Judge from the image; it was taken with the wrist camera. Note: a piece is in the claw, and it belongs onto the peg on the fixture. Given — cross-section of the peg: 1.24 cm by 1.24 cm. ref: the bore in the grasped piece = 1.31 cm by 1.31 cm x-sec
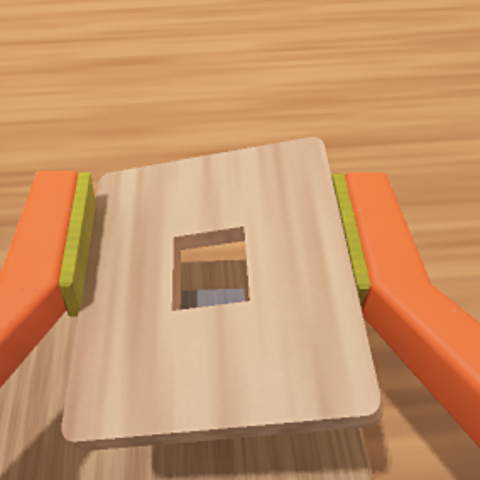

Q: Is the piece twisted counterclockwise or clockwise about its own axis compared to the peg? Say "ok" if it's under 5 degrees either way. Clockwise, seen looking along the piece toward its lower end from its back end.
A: ok

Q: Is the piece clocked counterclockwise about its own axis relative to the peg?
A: No

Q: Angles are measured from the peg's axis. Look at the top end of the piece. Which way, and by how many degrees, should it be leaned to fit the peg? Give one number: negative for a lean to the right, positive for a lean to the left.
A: -16.0°

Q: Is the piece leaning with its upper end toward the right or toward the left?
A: Its upper end is leaning toward the left.

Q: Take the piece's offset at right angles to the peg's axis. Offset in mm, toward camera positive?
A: -1 mm

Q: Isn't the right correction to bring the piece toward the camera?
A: Yes

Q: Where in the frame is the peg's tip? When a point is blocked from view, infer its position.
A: [214, 322]

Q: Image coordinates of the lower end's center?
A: [216, 280]

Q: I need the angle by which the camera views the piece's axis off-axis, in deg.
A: 29.6 degrees

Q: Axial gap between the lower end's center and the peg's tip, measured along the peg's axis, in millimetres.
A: 14 mm

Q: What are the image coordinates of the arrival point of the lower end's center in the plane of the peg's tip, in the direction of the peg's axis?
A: [214, 317]
